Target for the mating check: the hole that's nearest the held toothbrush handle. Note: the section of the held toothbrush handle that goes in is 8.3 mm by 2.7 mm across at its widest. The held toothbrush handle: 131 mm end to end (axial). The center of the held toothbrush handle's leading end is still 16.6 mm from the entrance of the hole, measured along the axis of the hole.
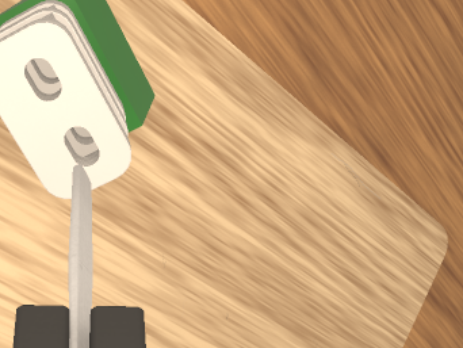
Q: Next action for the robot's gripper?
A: It's lined up and straight, so slide it straight in.
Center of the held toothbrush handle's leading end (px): (82, 171)
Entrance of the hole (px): (81, 146)
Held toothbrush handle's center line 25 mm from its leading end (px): (81, 209)
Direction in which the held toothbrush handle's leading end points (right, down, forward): [0.00, -0.38, 0.92]
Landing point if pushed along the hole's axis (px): (82, 150)
